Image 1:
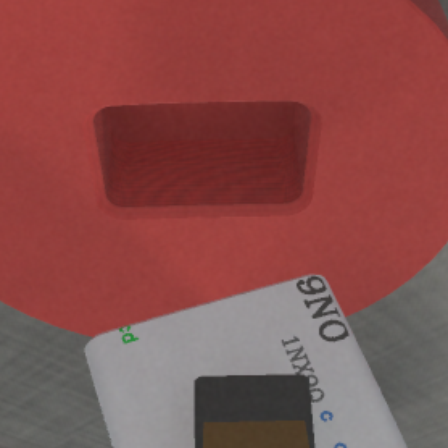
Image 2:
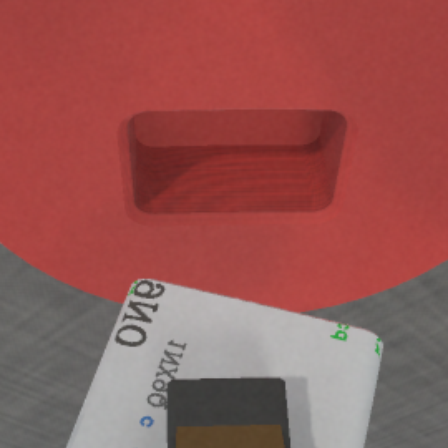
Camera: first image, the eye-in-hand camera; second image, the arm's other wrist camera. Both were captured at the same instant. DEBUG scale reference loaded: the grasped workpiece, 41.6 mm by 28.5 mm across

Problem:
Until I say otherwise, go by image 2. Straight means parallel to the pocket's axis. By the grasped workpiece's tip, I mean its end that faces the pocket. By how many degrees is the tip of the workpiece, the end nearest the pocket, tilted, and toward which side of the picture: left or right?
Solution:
17° to the right
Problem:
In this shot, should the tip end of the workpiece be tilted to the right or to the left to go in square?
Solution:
It should be tilted to the left.
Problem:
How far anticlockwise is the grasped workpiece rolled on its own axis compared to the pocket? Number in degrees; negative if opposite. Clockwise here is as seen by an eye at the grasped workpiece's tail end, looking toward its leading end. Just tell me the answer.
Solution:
0
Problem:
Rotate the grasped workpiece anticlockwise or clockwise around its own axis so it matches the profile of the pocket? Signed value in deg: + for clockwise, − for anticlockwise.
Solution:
0
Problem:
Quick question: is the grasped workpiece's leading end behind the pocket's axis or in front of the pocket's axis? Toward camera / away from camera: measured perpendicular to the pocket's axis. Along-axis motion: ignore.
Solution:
in front
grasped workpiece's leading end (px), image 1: (207, 345)
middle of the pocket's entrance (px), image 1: (203, 163)
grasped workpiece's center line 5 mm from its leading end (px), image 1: (216, 369)
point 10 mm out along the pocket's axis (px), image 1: (204, 199)
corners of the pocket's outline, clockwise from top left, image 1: (90, 113), (313, 108), (301, 210), (107, 214)
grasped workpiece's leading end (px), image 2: (252, 348)
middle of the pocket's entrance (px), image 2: (236, 171)
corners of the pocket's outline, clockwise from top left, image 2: (125, 119), (351, 117), (331, 218), (135, 221)
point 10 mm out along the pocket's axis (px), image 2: (240, 207)
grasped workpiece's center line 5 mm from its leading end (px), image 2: (245, 372)
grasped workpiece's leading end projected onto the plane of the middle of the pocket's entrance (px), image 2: (237, 166)
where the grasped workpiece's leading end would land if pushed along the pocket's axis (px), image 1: (203, 167)
